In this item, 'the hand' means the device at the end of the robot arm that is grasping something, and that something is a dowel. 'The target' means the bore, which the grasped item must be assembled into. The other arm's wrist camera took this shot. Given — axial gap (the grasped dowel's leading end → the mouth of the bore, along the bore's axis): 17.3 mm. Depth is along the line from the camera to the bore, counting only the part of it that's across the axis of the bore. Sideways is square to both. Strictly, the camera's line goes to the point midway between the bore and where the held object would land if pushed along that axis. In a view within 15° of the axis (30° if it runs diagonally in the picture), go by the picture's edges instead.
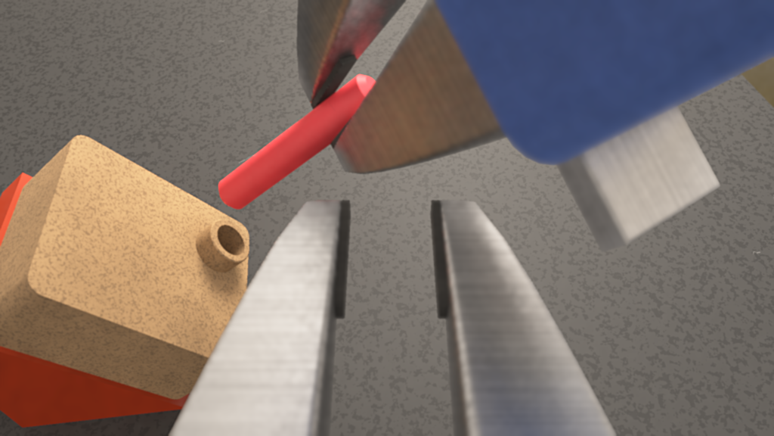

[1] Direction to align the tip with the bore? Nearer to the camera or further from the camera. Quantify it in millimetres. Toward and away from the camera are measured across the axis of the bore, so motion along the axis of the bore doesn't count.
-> 9.6 mm further
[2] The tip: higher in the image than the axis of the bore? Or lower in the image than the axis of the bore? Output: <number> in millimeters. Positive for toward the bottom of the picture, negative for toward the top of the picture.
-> -12.0
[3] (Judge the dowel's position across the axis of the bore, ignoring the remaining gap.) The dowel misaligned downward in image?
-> No
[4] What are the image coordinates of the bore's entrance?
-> [231, 240]
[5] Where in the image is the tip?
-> [228, 197]
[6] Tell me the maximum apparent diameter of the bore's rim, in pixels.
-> 35
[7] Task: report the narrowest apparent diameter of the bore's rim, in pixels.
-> 22
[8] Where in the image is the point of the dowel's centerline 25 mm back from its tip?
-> [282, 156]
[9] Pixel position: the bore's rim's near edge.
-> [222, 247]
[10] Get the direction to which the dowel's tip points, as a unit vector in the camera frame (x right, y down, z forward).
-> [-0.77, 0.48, 0.43]
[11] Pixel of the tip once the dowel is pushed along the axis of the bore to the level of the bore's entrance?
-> [194, 222]
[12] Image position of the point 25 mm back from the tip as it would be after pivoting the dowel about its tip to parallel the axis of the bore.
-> [282, 156]
